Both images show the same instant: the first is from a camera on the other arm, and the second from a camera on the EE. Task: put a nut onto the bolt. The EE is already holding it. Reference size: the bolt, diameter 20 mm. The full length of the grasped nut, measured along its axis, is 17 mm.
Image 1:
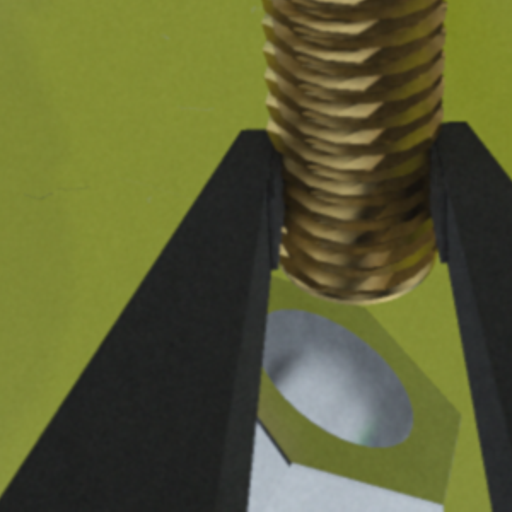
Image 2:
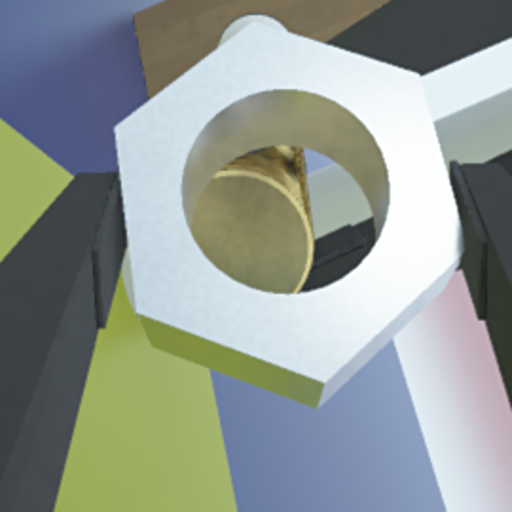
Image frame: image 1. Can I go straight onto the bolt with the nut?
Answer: Not yet. Swing the nut's rear end 30° right and 14° farther from the camera, pivoting on its leading end. Move the nut 2.8 mm right and 7.4 mm farther from the camera. Then push it straight on.
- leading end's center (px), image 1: (334, 373)
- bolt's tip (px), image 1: (356, 246)
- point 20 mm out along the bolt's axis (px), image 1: (357, 373)
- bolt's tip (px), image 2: (234, 248)
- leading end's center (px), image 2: (283, 234)
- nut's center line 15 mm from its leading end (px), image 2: (285, 192)
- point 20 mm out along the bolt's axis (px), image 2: (228, 308)
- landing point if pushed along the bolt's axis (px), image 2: (282, 205)
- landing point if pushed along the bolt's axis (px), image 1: (333, 293)
